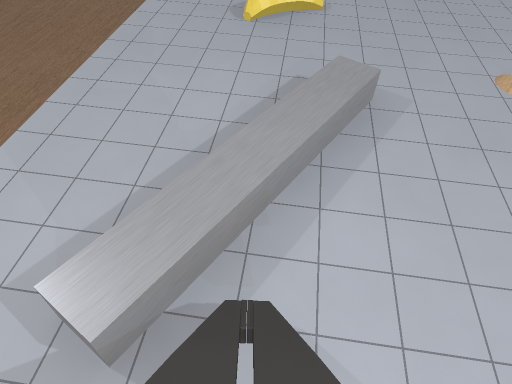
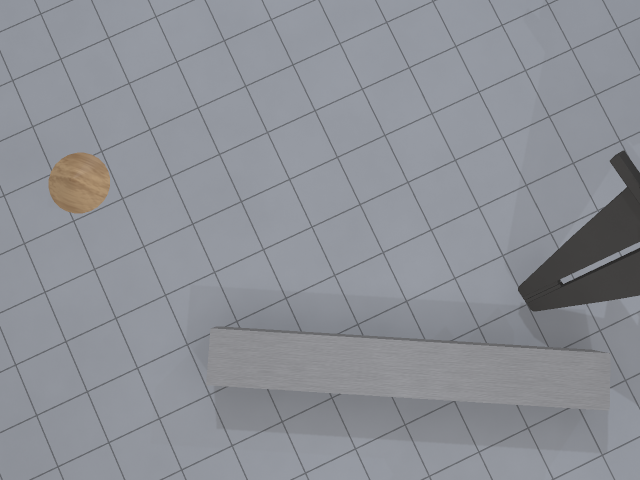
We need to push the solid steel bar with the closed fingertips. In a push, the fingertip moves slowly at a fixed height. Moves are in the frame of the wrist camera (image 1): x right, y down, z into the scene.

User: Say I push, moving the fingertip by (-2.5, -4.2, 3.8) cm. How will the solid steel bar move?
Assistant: It slides, and turns clockwise by about 10° (seen from above).
